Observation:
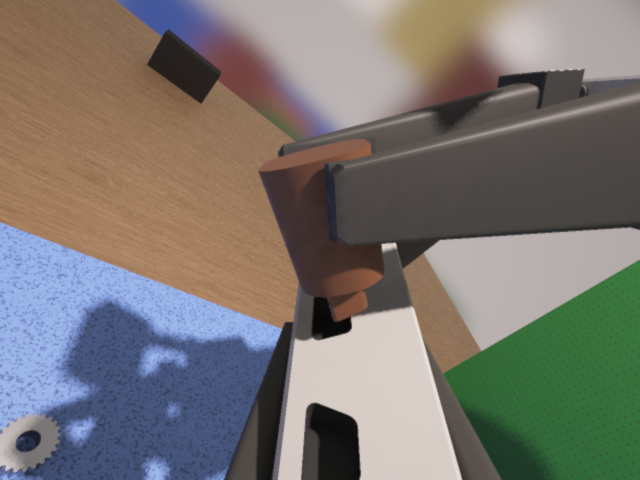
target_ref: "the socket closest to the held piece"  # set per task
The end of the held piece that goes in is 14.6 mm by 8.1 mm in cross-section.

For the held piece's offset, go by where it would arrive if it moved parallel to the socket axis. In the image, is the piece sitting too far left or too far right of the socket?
Right

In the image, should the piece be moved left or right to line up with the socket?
Left

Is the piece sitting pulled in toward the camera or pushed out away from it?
Pulled in toward the camera, 2.6 mm.

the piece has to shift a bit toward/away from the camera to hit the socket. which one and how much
away, 2.6 mm

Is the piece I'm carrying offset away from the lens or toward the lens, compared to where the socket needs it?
It's offset toward the lens.

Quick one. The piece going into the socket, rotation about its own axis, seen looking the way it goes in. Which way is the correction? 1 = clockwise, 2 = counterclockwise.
1

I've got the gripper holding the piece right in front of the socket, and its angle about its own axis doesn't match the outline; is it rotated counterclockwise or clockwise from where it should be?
It's rotated 5° counterclockwise from where it should be.

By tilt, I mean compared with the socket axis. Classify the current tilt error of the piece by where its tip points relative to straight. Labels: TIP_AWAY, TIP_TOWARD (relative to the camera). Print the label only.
TIP_TOWARD

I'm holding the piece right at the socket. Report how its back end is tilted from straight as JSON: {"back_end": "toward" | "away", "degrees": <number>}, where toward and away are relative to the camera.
{"back_end": "away", "degrees": 11}

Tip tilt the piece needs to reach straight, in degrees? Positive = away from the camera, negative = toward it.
+11°

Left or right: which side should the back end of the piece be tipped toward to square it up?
Right

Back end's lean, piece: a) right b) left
b
